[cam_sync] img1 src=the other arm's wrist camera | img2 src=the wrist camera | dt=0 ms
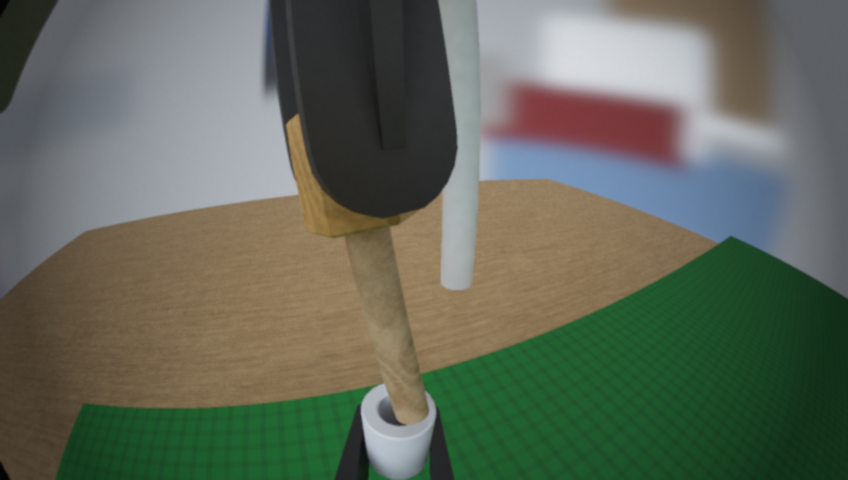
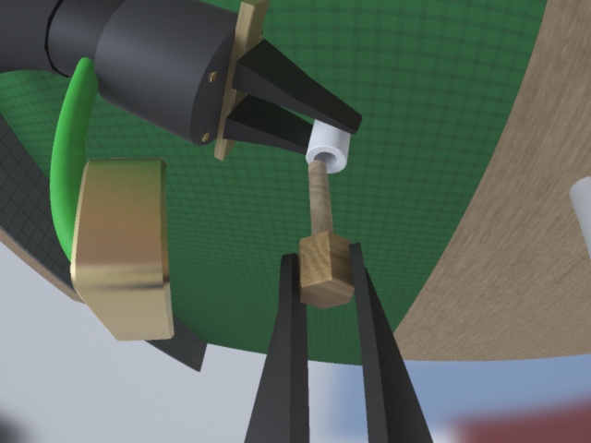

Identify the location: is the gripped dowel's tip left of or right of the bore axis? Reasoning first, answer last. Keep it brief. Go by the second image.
Tip at [317, 166], bore at [326, 160]
Gap along the axis ≈ 1.9 mm
Pushed straight in, it lands at [318, 163]
Its miss has a component of 7.5 px left
Scale that way ≈ 2.39 px/mm
Offset = 7.5 / 2.39 = 3.1 mm
Answer: left
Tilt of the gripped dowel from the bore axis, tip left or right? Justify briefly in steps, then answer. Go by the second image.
Tip at [317, 166]
50 mm back along its center line: [324, 266]
If it were straight, that would be at [293, 276]
The difference has a component of 27.8 px right
At about 3.05 px/mm, that's 27.8 / 3.05 = 9.1 mm
Its tail end leans asin(9.1 / 50) = 10° that way, so its tip points left
Answer: left
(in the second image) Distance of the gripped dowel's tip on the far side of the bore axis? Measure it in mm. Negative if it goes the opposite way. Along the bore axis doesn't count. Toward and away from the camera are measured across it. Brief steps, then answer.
The second image: tip at [317, 166], bore at [326, 160]
The first image: tip at [412, 413], bore at [398, 408]
Let g be the gap along the axis, d the offset away from the second image's camera, and s the offset to the right in the second image
s ≈ -3.1 mm
In the second image it looks 3.1 mm out along the axis: 0.74 g + 0.67 d + 0.01 s = 3.1
In the first image it looks 3.1 mm across the axis (right is positive): 0.98 d - 0.18 s = 3.1
Solving: g = 1.9 mm, d = 2.6 mm
Answer: 2.6
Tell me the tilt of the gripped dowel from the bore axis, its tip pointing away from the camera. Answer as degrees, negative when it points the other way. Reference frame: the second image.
12
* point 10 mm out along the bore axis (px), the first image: [399, 381]
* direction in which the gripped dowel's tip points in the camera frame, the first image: [0.15, 0.95, 0.27]
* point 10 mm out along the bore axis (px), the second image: [322, 178]
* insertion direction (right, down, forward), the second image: [0.20, -0.82, 0.53]
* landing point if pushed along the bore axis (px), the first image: [412, 417]
